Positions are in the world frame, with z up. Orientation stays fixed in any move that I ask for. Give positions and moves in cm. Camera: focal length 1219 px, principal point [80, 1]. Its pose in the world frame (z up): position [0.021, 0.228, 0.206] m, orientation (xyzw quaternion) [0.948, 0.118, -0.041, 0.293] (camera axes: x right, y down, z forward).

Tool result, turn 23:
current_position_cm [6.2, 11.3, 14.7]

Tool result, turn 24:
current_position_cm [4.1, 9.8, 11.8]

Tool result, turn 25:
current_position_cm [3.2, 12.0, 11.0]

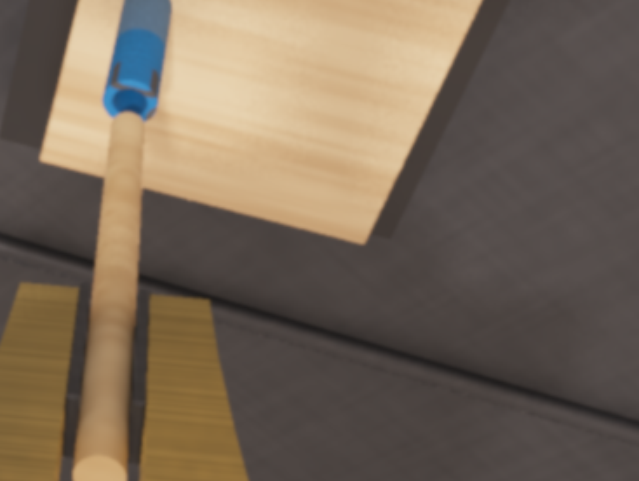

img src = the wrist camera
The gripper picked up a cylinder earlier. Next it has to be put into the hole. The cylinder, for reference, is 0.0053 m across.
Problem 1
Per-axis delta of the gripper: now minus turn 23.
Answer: [-3.0, 0.7, -3.7]

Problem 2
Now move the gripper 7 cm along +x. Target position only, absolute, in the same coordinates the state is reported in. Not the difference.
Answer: [10.2, 12.0, 11.0]
